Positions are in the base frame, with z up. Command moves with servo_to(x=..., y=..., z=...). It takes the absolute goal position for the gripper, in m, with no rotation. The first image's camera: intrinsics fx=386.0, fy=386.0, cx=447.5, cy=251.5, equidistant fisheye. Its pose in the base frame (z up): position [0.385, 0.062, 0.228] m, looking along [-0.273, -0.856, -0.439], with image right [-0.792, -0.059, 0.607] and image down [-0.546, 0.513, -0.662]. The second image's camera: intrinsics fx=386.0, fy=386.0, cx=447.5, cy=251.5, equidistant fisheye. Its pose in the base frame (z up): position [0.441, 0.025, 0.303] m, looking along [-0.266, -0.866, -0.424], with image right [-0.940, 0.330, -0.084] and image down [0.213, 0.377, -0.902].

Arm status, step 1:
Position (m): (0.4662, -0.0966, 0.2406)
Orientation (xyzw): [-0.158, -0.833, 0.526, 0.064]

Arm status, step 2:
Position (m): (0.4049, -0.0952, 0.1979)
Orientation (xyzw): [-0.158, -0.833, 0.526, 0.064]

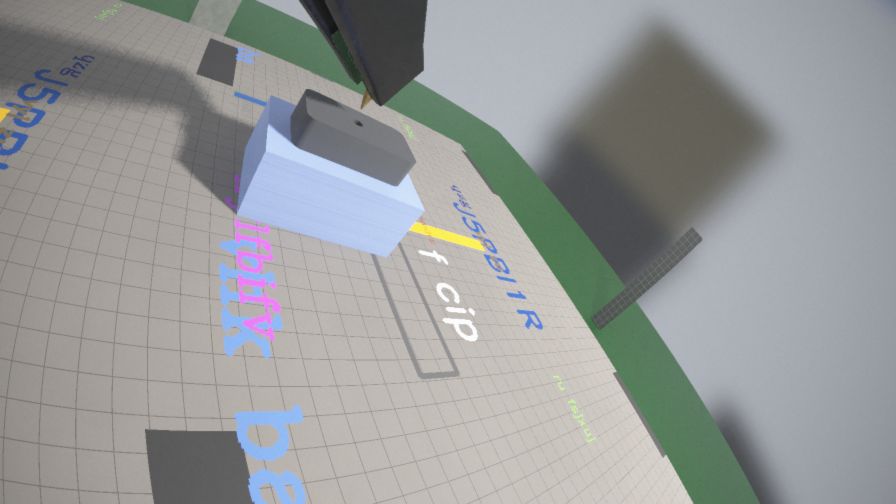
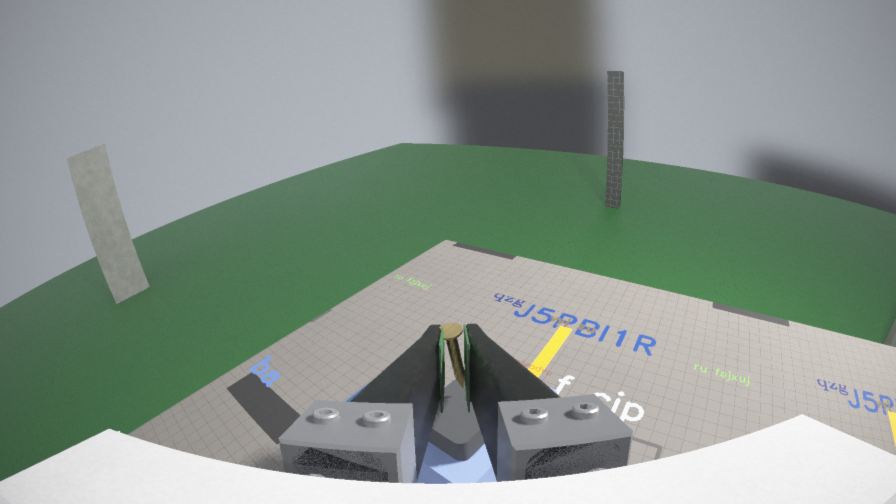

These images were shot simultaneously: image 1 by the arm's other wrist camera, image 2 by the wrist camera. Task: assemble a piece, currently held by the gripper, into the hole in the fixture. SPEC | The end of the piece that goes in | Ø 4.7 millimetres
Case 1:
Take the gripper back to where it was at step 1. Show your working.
Now at (0.4049, -0.0952, 0.1979)
Move by (0.0613, -0.0014, 0.0427)
x: 0.4049 + 0.0613 = 0.4662
y: -0.0952 - 0.0014 = -0.0966
z: 0.1979 + 0.0427 = 0.2406
Answer: servo_to(x=0.4662, y=-0.0966, z=0.2406)

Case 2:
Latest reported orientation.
[-0.158, -0.833, 0.526, 0.064]

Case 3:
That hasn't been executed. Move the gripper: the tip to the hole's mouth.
servo_to(x=0.4027, y=-0.0921, z=0.1934)
